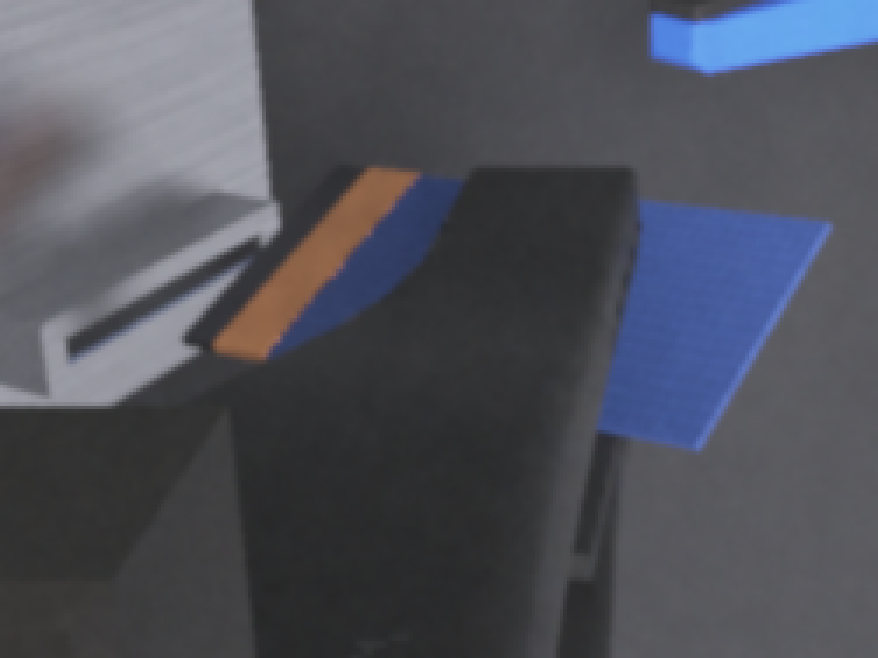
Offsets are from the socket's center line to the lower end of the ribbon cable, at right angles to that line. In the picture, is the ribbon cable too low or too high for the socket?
It's too high in the picture.
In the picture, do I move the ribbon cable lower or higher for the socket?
Move it lower in the picture.
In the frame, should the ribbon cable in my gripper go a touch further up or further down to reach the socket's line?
down
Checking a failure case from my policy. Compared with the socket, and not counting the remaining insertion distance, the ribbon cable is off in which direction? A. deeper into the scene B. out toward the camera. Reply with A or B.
A
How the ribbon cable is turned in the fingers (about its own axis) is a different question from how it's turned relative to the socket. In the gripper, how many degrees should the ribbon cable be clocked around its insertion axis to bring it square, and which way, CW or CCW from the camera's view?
24° CW
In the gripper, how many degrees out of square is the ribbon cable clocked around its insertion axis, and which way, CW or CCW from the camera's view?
24° CCW
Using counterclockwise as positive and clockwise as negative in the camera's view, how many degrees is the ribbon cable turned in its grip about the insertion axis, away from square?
+24°
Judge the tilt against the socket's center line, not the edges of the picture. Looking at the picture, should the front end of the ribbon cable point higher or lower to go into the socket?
higher
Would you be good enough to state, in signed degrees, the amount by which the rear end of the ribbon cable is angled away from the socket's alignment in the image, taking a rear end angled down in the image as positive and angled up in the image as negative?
-2°
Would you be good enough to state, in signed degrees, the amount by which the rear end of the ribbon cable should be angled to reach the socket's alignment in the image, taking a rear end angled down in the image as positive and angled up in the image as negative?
+2°
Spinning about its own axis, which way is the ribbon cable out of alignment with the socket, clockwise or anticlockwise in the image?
It's out anticlockwise.
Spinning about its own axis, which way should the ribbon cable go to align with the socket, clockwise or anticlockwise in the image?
It should go clockwise.
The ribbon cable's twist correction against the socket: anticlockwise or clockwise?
The twist correction is clockwise.
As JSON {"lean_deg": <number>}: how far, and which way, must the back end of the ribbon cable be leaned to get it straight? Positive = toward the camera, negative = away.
{"lean_deg": -9}
